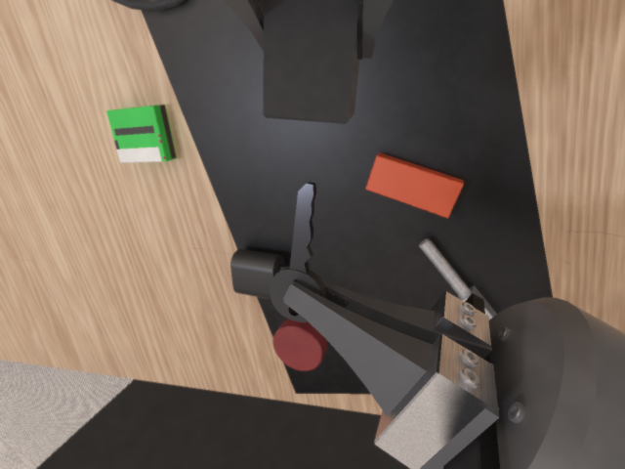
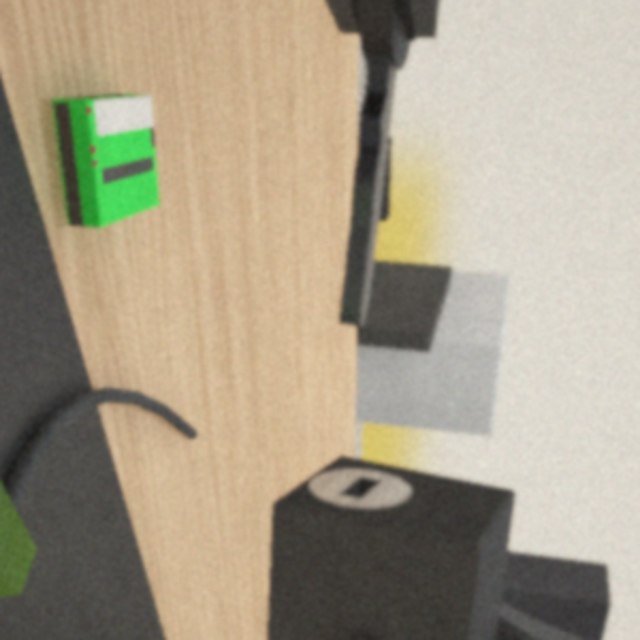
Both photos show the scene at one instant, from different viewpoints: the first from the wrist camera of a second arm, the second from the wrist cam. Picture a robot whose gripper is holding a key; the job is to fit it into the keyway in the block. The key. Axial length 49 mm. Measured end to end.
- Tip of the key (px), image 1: (311, 183)
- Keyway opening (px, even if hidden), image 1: (319, 115)
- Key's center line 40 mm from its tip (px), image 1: (297, 295)
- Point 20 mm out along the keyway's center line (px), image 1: (315, 186)
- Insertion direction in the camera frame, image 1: [0.06, -0.92, -0.39]
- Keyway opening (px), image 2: (360, 487)
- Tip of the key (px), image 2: (351, 324)
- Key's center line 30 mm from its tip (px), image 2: (382, 62)
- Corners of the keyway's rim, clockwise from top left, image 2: (338, 494), (360, 476), (381, 481), (360, 499)
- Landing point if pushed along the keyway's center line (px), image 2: (340, 477)
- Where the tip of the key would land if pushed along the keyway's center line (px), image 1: (315, 114)

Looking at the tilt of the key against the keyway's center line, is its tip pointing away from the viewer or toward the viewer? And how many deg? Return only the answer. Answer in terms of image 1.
Away, 1°

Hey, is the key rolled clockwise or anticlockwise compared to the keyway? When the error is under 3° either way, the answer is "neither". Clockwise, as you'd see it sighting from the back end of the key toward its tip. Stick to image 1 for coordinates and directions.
Anticlockwise

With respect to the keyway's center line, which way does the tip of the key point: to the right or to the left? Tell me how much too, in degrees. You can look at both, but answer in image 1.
Right, 4°

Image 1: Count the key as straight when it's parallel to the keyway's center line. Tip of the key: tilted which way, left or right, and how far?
4° to the right

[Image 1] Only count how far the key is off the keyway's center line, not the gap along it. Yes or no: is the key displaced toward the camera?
No

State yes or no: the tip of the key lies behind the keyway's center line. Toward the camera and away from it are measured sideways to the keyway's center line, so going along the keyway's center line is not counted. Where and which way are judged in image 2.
Yes

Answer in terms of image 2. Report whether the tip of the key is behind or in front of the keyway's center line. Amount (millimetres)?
Behind, 3.1 mm
